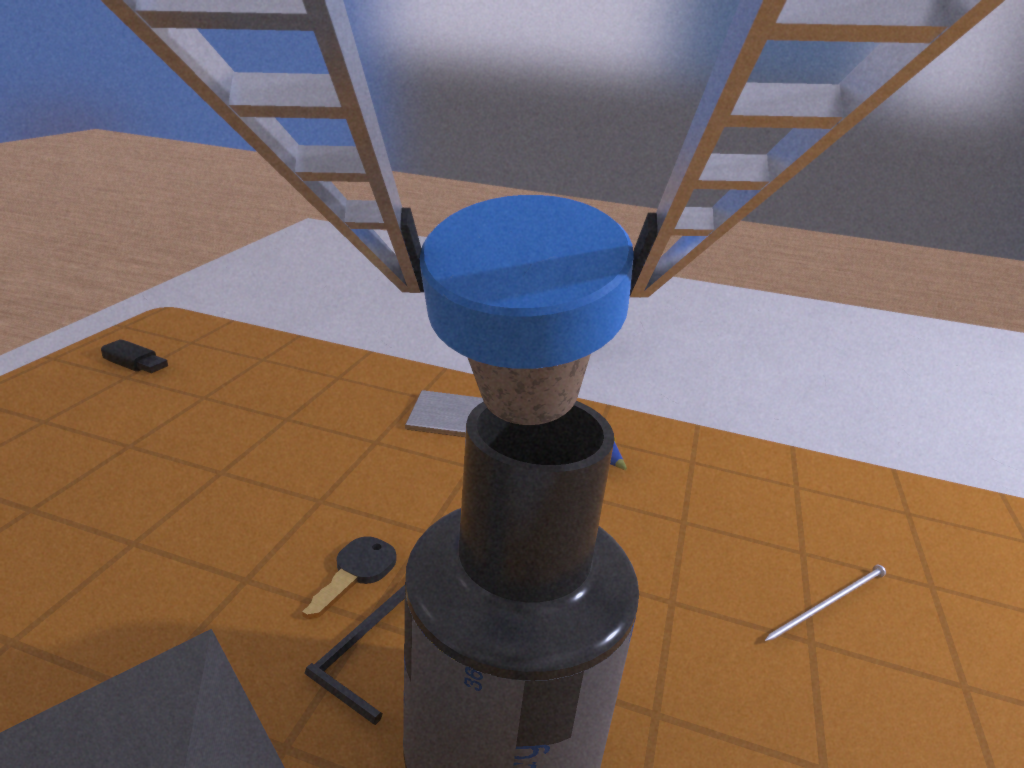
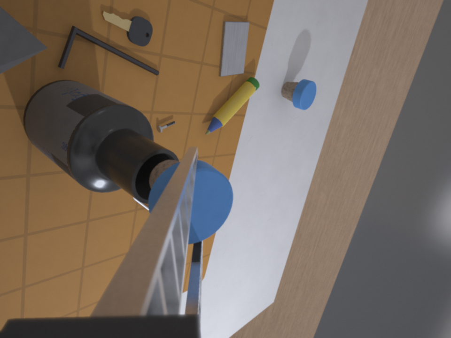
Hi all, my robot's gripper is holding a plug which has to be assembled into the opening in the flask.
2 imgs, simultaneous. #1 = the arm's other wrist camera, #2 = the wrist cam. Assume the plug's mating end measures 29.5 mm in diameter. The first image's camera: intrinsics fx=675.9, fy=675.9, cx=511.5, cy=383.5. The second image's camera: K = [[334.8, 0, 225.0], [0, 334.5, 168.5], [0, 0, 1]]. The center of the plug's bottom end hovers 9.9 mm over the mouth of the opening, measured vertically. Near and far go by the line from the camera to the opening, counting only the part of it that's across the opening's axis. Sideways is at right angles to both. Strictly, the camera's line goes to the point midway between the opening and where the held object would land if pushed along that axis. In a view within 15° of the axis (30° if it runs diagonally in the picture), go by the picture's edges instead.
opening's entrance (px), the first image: [540, 428]
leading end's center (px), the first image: [529, 389]
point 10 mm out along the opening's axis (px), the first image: [544, 391]
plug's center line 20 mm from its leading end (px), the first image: [527, 321]
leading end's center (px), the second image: [168, 178]
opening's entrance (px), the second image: [157, 177]
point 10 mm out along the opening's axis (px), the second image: [167, 183]
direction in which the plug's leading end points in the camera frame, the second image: [-0.51, -0.36, 0.78]
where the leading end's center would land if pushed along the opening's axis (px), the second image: [157, 171]
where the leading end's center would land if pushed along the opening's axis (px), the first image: [525, 425]
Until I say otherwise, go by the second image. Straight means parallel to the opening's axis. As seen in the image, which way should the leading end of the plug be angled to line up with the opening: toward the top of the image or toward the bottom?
bottom
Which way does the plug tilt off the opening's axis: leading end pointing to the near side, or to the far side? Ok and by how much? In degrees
16° to the far side
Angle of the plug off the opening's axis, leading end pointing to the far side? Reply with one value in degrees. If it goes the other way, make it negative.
16
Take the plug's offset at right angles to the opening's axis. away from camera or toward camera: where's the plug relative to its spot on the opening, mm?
toward camera, 2.0 mm
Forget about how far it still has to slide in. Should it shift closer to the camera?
No
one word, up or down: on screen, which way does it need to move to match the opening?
down
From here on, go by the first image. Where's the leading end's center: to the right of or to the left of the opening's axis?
left
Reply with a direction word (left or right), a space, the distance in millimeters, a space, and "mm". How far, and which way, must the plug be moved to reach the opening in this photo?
right 3.5 mm
